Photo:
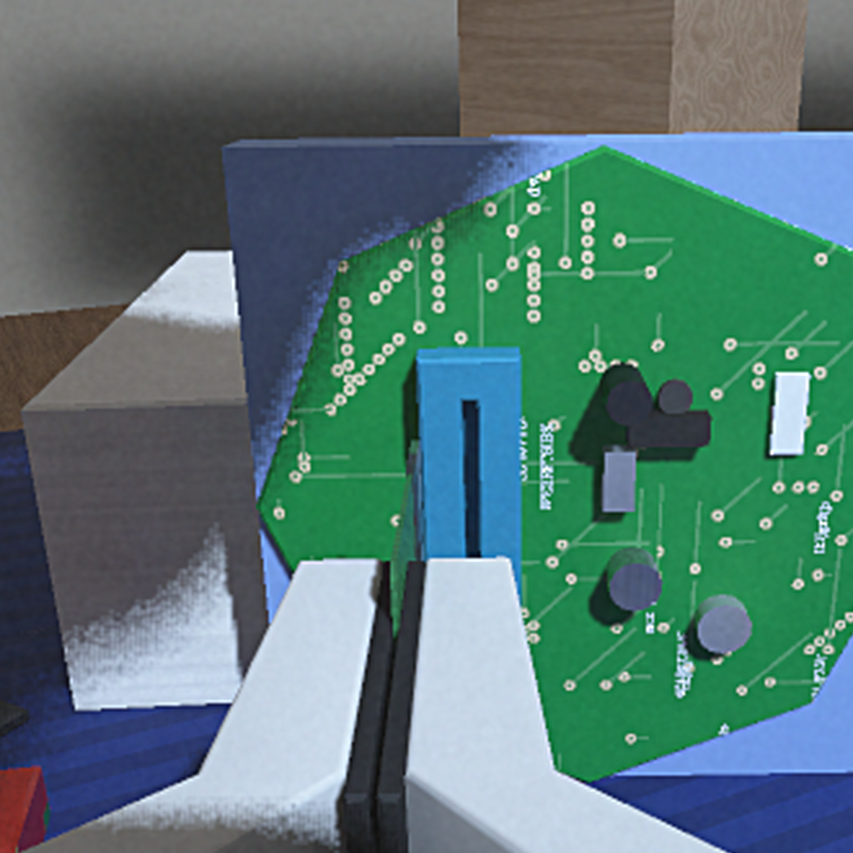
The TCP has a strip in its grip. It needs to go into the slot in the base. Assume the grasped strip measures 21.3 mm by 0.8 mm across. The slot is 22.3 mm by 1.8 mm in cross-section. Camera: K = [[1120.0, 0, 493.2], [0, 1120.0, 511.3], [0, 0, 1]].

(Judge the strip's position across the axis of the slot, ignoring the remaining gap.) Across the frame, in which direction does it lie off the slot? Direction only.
left
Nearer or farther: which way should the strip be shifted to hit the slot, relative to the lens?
Farther
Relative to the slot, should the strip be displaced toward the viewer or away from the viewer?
Away from the viewer
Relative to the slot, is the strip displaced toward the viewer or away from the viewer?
Toward the viewer
